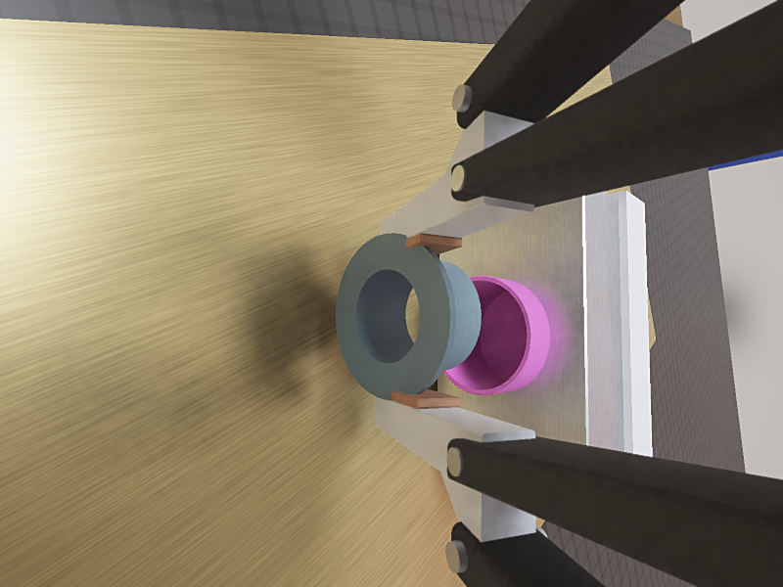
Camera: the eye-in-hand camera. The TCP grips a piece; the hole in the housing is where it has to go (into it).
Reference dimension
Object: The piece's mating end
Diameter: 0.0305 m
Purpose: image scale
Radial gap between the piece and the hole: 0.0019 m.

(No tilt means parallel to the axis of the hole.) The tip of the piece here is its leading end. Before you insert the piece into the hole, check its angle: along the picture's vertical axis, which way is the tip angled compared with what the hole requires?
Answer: Up

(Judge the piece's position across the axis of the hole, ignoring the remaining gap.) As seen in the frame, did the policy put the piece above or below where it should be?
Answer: Above

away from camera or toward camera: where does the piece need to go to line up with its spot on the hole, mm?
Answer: away from camera, 1.8 mm

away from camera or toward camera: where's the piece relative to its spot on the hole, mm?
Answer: toward camera, 1.8 mm
